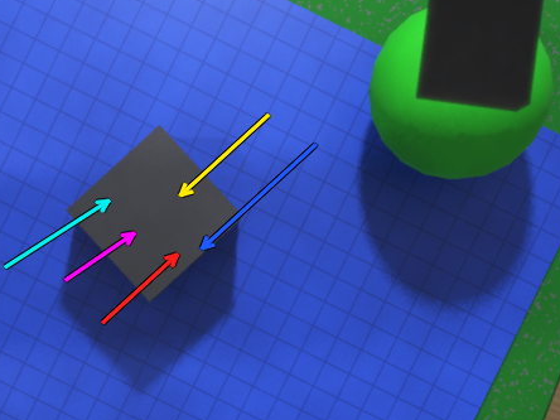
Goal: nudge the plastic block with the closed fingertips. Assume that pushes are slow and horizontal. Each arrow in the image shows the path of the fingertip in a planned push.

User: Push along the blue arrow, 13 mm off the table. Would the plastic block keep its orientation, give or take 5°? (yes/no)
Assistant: no
